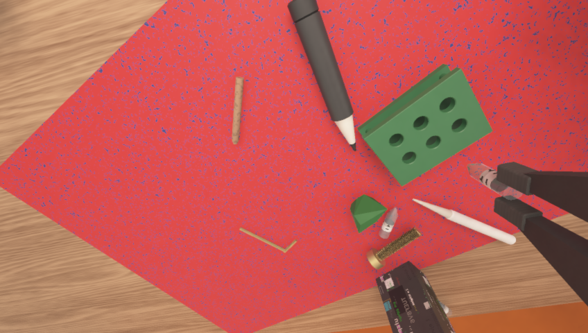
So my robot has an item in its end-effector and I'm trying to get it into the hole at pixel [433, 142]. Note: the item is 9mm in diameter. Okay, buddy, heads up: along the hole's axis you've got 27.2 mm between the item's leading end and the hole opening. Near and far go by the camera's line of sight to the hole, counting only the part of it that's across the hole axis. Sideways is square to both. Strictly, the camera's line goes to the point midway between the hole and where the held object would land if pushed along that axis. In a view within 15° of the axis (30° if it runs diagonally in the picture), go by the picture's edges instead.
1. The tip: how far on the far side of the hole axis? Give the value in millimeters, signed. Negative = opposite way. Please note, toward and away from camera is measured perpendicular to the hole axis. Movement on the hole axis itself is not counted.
8.5
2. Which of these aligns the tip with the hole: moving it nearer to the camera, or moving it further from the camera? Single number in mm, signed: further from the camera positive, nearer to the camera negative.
-8.5
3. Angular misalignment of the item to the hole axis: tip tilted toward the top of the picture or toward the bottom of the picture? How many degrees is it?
6° down
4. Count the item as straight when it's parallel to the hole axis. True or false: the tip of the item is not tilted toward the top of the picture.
True
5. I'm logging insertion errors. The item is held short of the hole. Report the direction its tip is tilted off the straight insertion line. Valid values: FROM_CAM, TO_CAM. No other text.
FROM_CAM
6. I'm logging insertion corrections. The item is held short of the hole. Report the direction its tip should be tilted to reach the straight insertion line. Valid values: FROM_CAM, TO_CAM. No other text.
TO_CAM
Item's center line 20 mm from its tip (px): x=492, y=179
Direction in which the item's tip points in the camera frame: [0.05, -0.35, 0.93]
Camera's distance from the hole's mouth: 19.5 cm
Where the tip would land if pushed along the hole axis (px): x=444, y=146
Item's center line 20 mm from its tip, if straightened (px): x=492, y=184
